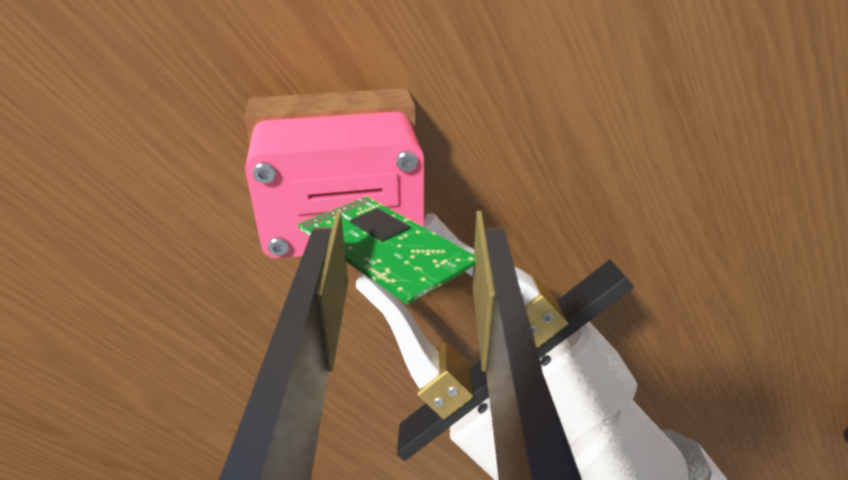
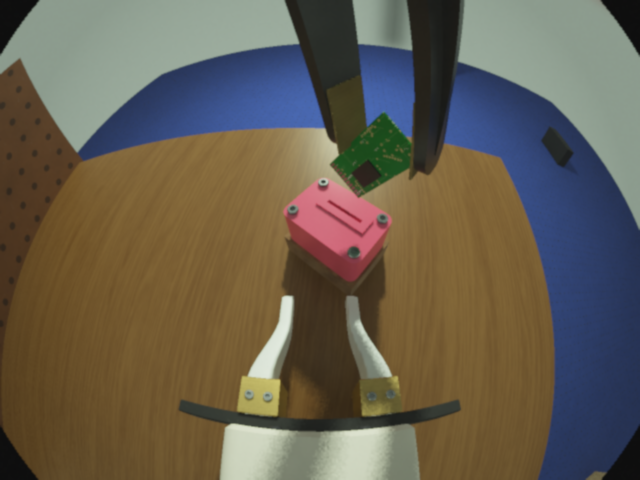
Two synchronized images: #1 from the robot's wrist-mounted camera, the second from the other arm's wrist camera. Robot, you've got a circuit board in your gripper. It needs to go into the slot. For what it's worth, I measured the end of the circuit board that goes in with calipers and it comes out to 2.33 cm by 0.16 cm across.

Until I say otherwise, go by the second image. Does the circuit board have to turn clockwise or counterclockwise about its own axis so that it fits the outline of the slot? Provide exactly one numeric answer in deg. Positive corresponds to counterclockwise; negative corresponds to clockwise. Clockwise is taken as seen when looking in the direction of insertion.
0

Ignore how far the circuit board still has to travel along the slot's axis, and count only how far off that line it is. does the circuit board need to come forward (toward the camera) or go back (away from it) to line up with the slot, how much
forward, 6.4 mm

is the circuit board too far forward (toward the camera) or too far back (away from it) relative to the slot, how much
too far back, 6.4 mm

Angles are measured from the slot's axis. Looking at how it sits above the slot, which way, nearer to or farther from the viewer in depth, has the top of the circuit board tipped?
Toward the viewer

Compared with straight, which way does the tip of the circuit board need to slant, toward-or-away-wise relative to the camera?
Toward the camera

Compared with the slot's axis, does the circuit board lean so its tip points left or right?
left

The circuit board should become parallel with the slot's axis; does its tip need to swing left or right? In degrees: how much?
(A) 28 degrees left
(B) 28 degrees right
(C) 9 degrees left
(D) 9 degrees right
B

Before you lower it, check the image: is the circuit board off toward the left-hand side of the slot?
Yes

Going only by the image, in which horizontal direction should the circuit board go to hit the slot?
Rightward

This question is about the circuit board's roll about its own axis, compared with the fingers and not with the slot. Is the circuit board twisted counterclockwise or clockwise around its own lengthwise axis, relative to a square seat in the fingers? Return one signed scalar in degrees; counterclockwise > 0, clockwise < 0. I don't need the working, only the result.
2
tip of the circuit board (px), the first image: (333, 211)
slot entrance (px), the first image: (346, 194)
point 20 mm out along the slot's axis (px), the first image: (349, 228)
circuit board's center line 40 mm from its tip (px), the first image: (427, 269)
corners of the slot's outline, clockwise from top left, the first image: (308, 194), (382, 188), (383, 193), (308, 200)
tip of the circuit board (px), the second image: (344, 180)
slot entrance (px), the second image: (344, 210)
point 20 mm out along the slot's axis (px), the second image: (345, 186)
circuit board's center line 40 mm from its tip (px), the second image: (393, 143)
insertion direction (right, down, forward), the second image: [0.05, 0.50, 0.87]
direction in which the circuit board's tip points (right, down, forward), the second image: [-0.39, 0.17, 0.90]
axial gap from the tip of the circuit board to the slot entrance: 17.8 mm
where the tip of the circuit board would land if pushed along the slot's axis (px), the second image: (343, 202)
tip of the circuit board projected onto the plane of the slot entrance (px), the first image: (331, 181)
